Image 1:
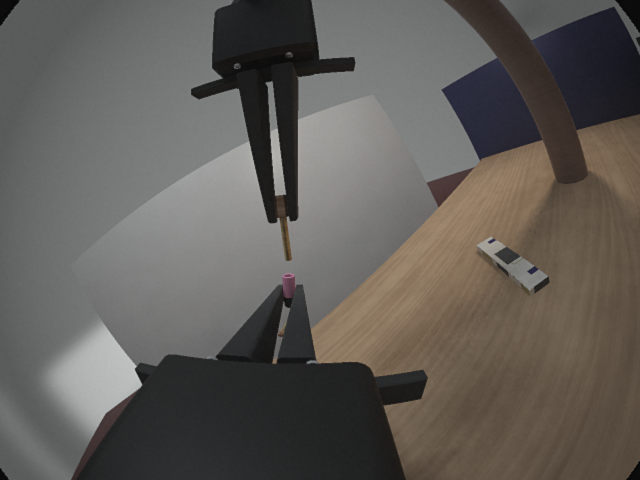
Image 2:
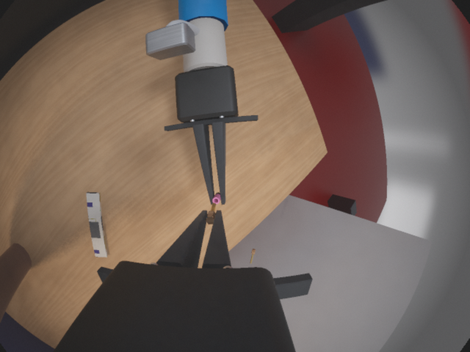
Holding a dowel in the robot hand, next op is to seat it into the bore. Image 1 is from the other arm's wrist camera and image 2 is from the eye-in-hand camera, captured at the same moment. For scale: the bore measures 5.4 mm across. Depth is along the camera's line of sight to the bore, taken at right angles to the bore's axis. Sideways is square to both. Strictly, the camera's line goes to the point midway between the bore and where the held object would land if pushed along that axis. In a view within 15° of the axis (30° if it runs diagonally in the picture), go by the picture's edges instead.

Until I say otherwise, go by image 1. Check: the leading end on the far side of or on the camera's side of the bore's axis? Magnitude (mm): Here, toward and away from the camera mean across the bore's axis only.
0.8 mm to the far side

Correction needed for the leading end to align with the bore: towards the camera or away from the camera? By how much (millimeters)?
0.8 mm towards
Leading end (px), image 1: [288, 260]
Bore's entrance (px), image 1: [288, 275]
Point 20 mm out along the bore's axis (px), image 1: [286, 247]
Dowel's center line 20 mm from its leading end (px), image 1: [284, 231]
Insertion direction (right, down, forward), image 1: [0.02, 0.97, 0.24]
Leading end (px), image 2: [214, 204]
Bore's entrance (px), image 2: [216, 200]
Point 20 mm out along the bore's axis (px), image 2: [213, 206]
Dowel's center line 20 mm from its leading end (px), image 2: [212, 210]
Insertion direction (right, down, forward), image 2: [0.05, -0.21, 0.98]
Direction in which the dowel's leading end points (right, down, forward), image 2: [-0.03, -0.21, 0.98]
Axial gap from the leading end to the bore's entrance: 10.9 mm
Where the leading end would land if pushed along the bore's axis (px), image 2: [215, 201]
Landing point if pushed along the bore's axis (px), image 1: [289, 274]
